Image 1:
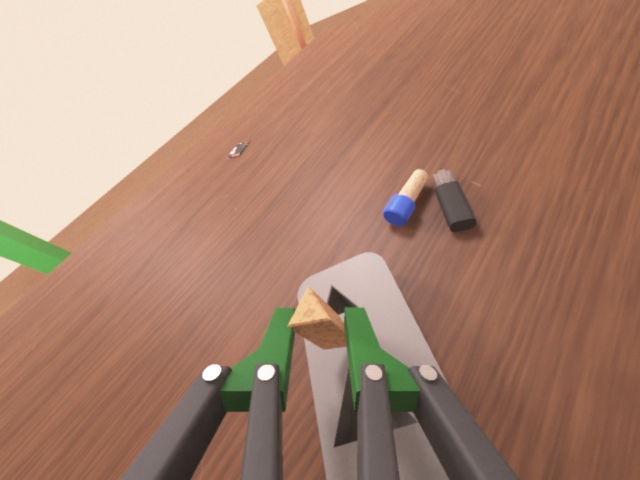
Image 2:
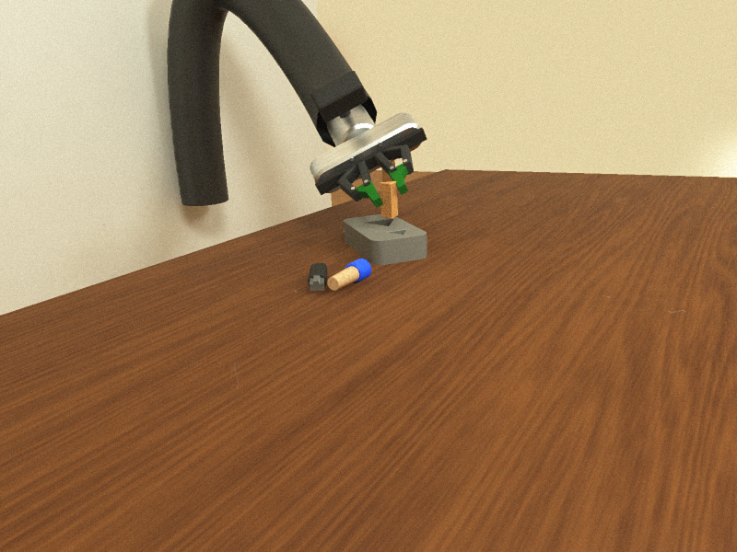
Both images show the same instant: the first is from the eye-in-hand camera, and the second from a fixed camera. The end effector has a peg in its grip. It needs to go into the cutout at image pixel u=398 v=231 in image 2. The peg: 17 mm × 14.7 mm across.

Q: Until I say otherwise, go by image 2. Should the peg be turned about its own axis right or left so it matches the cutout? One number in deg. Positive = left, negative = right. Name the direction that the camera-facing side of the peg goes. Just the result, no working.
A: -12
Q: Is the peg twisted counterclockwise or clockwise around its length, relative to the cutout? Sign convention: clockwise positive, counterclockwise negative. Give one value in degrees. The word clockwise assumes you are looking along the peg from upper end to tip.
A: 12
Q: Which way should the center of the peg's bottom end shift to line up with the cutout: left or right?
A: Right
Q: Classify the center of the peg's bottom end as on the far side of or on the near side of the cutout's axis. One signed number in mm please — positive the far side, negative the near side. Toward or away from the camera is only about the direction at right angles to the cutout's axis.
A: 20.1
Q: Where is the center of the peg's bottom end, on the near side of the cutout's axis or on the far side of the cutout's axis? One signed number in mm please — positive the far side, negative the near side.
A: 20.1
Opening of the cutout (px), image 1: (336, 304)
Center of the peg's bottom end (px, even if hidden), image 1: (340, 336)
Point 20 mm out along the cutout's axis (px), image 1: (322, 289)
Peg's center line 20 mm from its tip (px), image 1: (324, 323)
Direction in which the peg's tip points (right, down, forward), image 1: [0.40, 0.57, 0.71]
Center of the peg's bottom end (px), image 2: (390, 217)
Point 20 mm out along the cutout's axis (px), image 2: (397, 211)
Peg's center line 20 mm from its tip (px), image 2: (389, 197)
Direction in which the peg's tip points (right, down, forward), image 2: [0.06, 0.94, 0.32]
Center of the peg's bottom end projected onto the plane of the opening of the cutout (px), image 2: (390, 227)
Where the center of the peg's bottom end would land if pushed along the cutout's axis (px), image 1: (347, 342)
